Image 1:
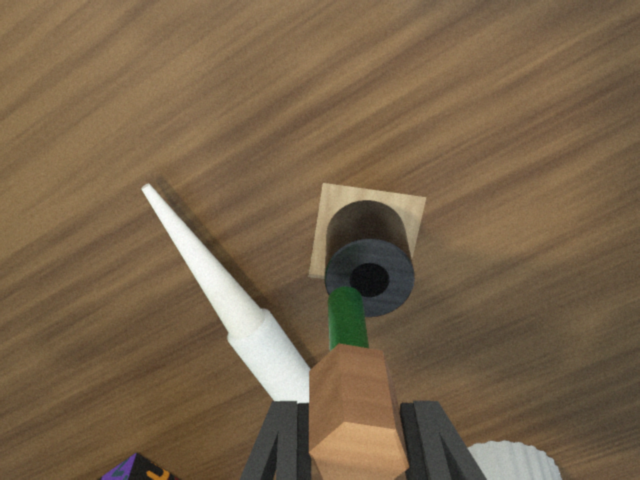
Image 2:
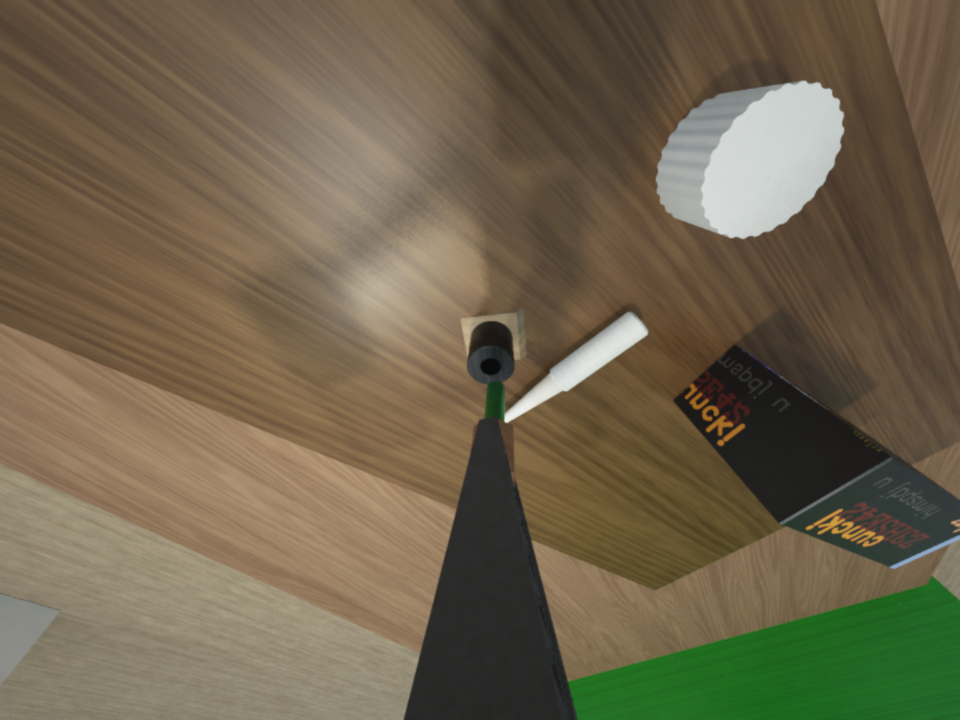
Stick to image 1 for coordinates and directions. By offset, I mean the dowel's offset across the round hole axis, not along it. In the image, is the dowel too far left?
Yes
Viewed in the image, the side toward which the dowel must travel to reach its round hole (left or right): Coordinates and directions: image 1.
Right
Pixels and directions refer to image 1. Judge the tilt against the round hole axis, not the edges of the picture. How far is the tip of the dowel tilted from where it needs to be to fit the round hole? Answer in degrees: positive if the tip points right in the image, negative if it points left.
-2°
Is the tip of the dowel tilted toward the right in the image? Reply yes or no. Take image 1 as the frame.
no
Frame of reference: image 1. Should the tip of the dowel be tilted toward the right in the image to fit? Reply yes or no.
yes
